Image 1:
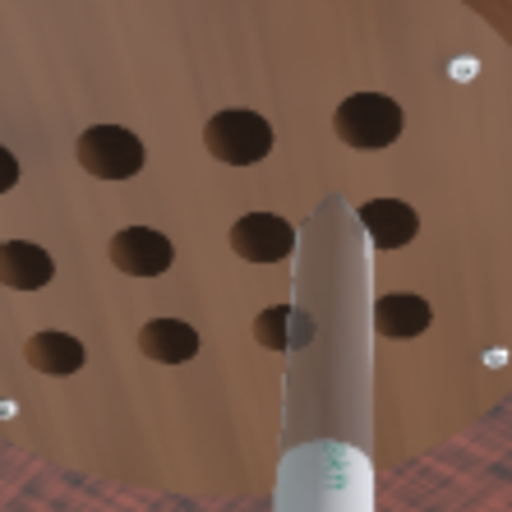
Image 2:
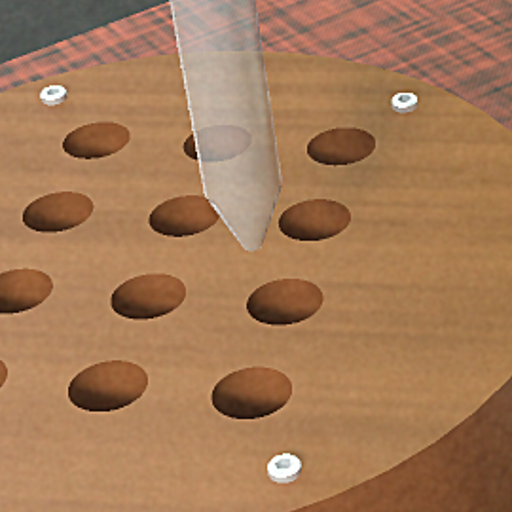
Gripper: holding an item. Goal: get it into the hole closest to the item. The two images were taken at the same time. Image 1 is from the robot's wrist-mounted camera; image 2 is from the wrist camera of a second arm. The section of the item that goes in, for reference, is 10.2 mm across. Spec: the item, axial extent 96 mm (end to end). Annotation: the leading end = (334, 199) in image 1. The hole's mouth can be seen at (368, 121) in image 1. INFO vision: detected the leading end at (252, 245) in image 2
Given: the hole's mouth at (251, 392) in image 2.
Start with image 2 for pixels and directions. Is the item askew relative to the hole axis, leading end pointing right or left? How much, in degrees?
0°
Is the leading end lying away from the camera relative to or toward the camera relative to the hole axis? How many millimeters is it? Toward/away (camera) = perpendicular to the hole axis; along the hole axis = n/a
away, 4.0 mm
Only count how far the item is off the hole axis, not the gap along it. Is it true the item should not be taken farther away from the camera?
Yes
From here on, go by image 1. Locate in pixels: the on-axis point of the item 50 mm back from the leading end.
(324, 493)
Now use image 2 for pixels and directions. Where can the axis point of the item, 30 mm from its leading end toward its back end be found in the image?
(219, 41)
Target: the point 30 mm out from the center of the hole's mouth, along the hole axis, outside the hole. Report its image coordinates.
(218, 212)
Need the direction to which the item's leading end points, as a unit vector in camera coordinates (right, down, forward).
[0.07, 0.75, 0.66]
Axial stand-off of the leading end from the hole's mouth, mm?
21.4 mm
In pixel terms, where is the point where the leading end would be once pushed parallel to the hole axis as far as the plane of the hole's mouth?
(274, 370)
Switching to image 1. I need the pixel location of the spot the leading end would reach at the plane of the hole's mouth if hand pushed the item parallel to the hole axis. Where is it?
(335, 114)
